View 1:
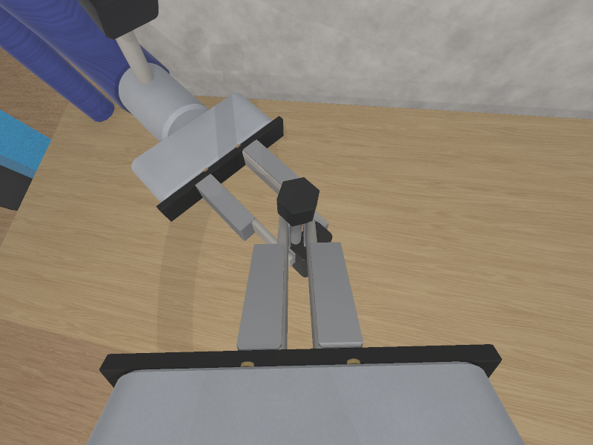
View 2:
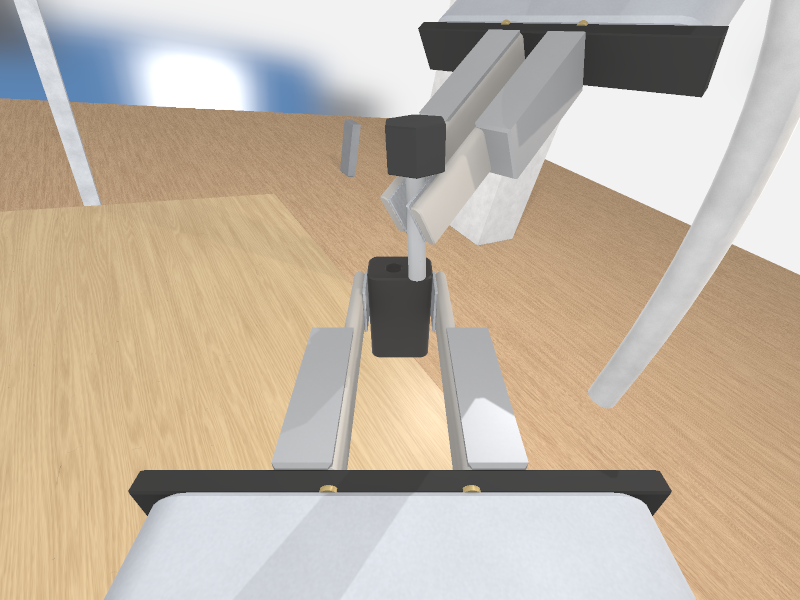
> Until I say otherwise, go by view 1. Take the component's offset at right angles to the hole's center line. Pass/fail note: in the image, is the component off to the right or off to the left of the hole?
Off to the left

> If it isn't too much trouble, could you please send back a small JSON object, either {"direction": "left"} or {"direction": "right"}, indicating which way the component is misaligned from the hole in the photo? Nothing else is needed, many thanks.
{"direction": "left"}

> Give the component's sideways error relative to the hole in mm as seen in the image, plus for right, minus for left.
-12.8 mm

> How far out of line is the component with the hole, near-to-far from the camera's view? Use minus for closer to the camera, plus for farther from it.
-2.5 mm

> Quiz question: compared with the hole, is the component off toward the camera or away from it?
Toward it

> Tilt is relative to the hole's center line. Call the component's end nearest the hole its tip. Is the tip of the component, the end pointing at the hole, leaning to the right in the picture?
No

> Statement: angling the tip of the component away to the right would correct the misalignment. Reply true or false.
true
